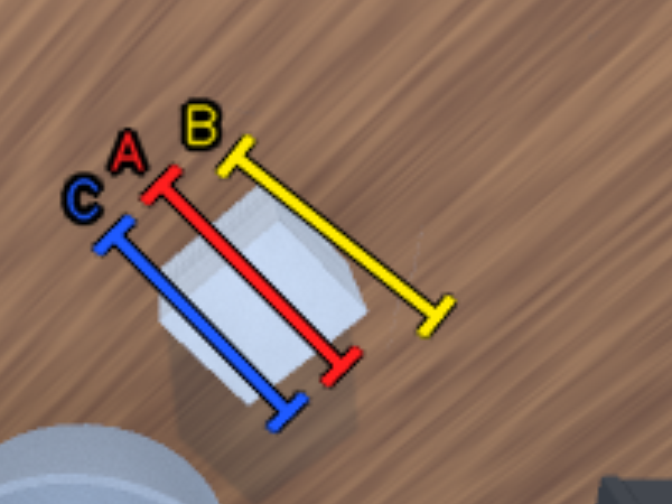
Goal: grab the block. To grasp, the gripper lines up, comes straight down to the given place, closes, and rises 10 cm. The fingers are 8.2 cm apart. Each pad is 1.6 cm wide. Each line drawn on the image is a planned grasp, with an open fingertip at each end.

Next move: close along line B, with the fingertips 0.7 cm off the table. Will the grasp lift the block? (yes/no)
no
